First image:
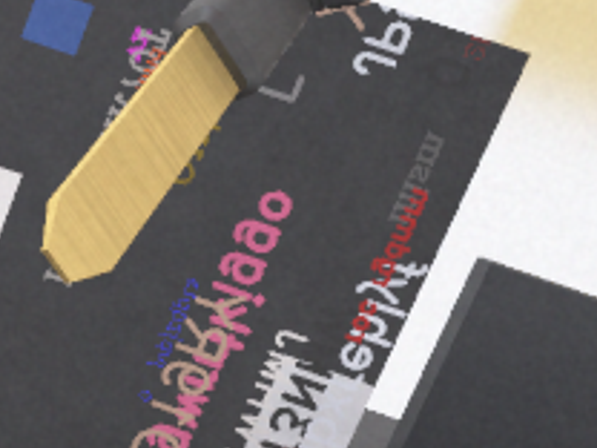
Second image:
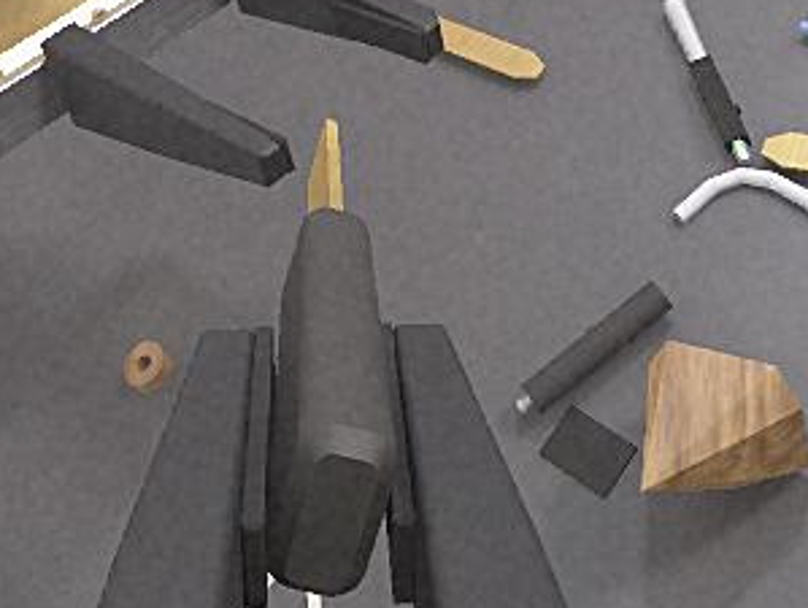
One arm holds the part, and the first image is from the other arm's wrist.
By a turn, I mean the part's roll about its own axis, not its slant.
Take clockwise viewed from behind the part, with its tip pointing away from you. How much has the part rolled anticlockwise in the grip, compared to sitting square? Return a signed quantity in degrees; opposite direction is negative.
-16.8

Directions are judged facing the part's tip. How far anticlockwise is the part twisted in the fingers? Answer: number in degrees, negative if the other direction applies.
16.8
